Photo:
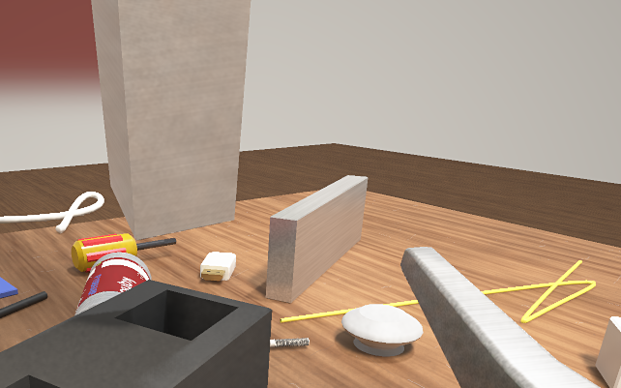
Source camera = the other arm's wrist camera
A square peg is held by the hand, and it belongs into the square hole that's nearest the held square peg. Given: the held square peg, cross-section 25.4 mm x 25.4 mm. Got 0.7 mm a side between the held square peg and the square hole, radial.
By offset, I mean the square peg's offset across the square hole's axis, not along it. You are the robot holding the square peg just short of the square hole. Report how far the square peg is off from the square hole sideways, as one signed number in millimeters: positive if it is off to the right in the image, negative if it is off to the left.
-2 mm
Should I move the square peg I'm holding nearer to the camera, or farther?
I should move it farther.
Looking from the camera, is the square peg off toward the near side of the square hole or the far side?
Near side
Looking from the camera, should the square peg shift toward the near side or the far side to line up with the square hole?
Far side
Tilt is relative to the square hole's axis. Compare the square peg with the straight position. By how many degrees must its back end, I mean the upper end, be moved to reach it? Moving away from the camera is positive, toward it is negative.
+21°
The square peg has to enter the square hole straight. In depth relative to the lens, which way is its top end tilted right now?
Toward the lens
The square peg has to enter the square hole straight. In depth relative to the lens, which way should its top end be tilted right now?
Away from the lens
